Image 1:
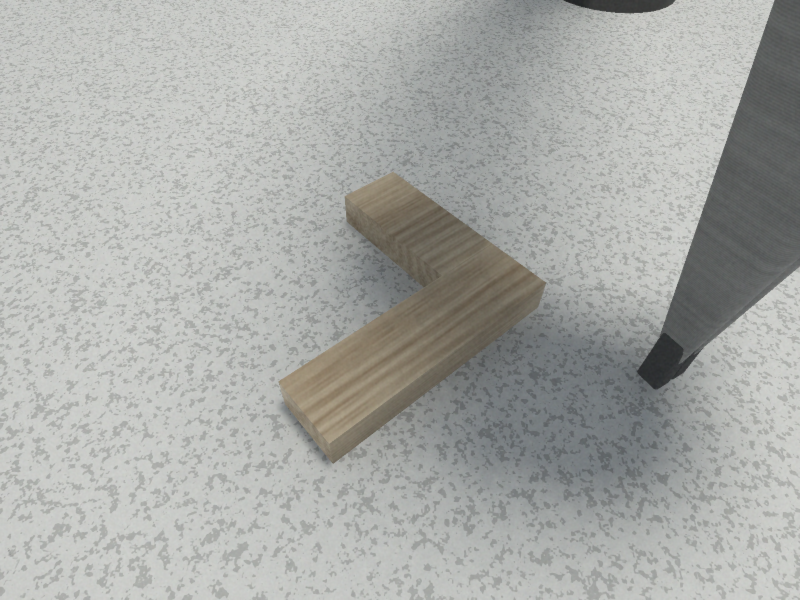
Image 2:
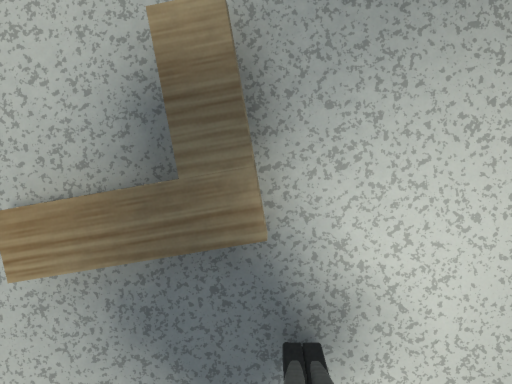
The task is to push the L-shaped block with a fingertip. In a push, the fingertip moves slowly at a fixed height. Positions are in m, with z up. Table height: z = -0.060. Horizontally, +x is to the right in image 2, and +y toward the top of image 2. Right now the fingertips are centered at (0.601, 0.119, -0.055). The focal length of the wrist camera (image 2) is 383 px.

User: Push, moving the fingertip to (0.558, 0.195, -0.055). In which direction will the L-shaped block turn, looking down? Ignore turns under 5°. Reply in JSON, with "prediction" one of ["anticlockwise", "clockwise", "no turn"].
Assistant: {"prediction": "anticlockwise"}
